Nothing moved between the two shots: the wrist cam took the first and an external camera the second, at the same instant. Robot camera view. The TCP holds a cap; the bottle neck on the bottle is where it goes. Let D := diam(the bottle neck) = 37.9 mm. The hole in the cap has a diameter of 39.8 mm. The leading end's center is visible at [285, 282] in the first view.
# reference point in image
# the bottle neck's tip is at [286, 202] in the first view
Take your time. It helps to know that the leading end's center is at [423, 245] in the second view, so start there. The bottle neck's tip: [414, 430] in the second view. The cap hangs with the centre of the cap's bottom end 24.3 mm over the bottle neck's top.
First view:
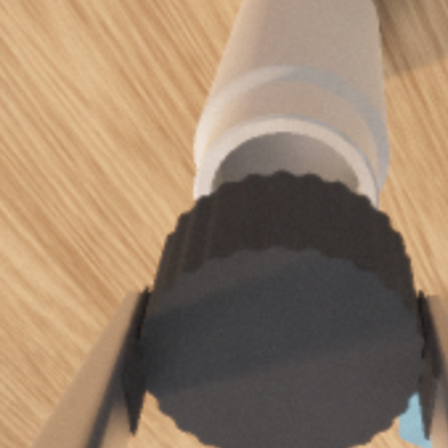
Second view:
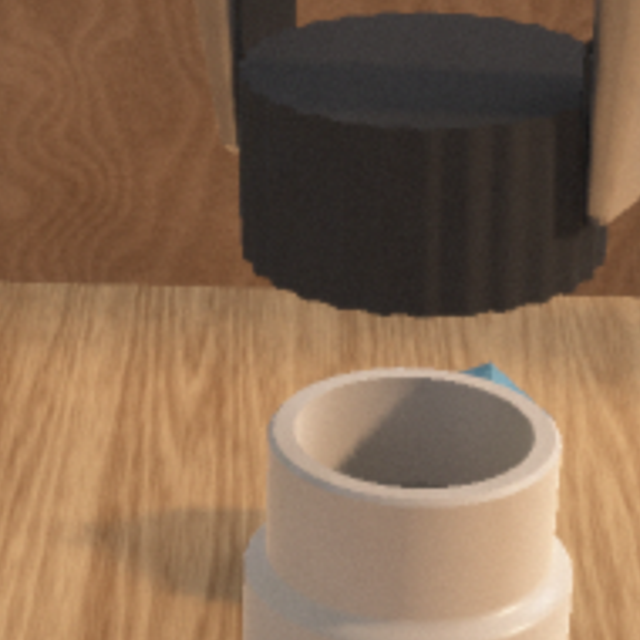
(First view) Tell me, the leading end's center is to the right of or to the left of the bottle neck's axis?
right

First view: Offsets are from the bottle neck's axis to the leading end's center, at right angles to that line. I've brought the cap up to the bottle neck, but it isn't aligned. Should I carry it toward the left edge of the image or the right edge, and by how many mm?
The left edge, 2 mm

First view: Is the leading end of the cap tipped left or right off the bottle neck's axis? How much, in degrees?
2.1° left

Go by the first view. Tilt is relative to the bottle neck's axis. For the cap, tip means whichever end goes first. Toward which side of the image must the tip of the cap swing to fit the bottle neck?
Right

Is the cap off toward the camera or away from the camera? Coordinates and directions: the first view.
away from the camera

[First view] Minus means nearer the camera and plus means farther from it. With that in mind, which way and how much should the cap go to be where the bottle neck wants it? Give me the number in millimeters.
-3 mm
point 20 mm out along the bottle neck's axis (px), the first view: [279, 255]
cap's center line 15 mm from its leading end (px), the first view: [283, 334]
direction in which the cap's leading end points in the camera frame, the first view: [0.00, -0.60, 0.80]
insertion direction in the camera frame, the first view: [0.04, -0.59, 0.80]
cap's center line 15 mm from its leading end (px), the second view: [425, 130]
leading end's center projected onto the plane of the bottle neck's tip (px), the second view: [415, 418]
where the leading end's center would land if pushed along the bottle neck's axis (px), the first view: [293, 215]

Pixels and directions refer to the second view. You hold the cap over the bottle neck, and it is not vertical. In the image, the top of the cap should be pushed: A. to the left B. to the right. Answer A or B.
B

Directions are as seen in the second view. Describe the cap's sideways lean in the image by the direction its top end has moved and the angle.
Left, 1.6°
